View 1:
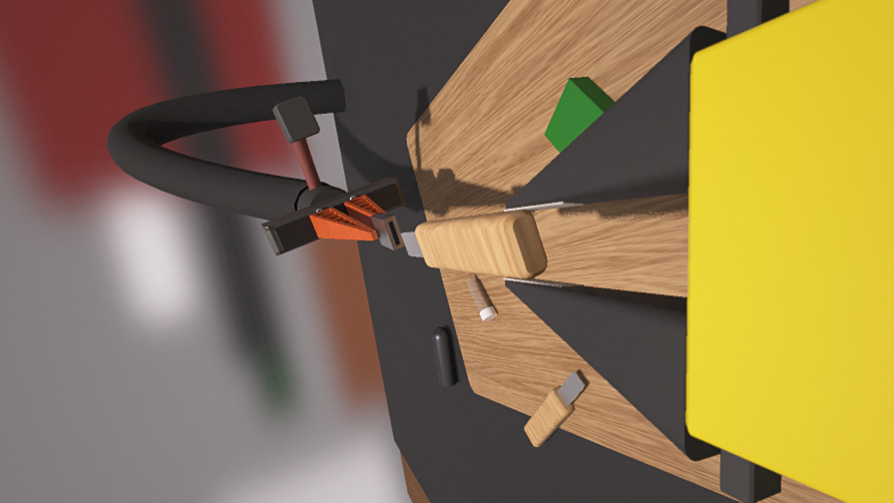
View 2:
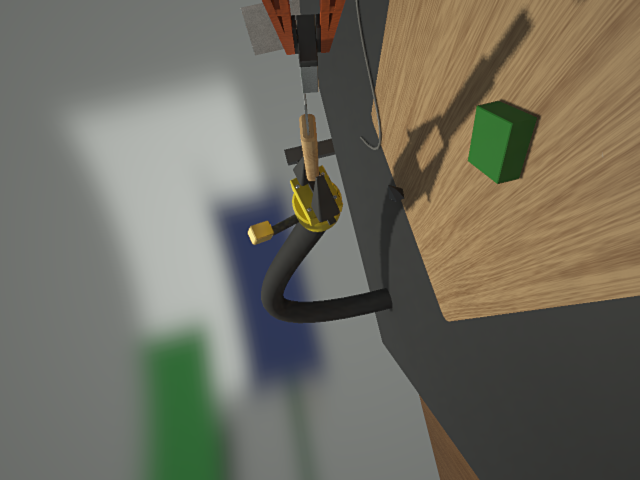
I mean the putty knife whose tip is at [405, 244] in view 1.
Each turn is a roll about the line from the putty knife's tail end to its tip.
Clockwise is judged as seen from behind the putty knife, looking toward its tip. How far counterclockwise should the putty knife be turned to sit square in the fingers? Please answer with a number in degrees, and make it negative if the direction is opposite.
-21.9
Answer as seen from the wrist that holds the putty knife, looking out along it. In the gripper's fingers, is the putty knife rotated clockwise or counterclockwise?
Counterclockwise
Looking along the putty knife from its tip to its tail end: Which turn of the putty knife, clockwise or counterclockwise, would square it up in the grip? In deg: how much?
21.9 degrees counterclockwise
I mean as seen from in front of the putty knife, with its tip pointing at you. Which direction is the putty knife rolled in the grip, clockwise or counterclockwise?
Clockwise
